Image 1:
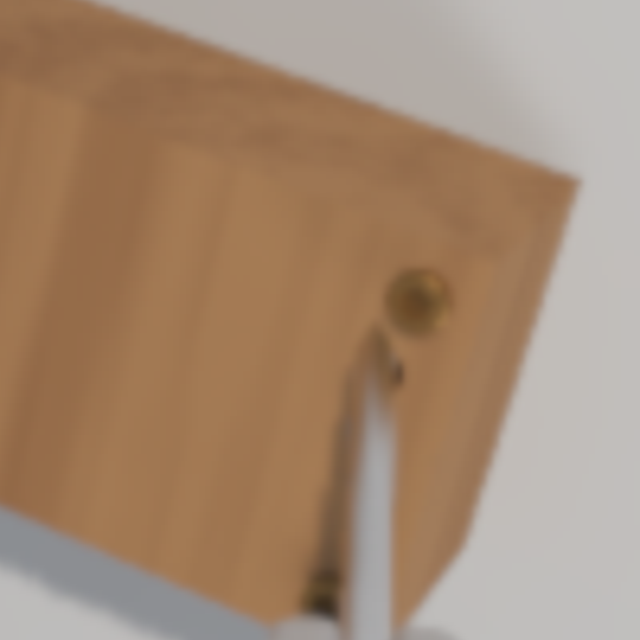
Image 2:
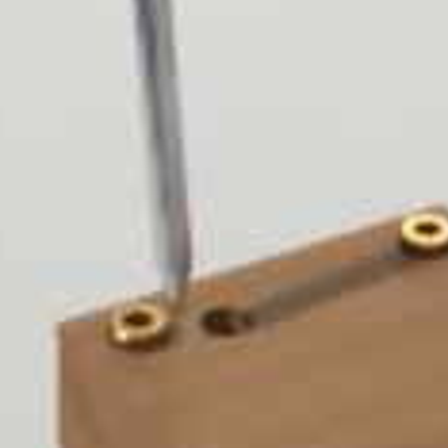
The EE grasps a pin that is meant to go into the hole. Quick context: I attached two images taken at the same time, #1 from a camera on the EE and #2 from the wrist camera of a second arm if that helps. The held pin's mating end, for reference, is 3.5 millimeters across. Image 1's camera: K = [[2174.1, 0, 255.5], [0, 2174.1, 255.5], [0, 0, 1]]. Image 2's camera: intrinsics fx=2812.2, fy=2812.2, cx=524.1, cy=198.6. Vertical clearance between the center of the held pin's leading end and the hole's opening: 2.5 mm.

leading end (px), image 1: [376, 323]
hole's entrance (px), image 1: [376, 370]
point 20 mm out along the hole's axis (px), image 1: [293, 452]
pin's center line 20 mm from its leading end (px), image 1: [370, 450]
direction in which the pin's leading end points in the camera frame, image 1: [0.07, -0.48, 0.88]
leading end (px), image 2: [178, 319]
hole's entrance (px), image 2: [226, 322]
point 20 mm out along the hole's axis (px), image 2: [230, 136]
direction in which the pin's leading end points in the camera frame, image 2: [0.06, 0.98, 0.20]
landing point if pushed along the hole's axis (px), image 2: [178, 342]
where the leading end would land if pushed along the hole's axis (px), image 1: [385, 314]
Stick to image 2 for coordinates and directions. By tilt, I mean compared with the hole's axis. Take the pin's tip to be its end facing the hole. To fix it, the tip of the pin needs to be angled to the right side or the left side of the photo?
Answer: It needs to be angled to the left side.
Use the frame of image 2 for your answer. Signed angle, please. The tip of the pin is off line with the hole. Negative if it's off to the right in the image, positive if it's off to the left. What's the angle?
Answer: -5°
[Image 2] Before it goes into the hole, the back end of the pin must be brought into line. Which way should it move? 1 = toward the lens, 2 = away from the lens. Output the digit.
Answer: 1
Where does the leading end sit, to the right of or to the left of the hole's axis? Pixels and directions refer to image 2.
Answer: left
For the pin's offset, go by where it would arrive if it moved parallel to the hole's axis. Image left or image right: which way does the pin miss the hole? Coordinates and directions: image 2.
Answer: Image left
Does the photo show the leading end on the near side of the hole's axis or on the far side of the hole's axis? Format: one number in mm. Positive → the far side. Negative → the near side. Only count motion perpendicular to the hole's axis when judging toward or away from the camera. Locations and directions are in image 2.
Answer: -3.3
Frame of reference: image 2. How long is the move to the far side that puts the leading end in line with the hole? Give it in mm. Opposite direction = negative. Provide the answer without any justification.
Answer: 3.3
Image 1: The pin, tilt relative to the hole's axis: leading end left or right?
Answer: left
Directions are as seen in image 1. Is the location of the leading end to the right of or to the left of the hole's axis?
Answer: right
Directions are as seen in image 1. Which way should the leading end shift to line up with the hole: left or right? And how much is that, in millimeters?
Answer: 0.8 mm left
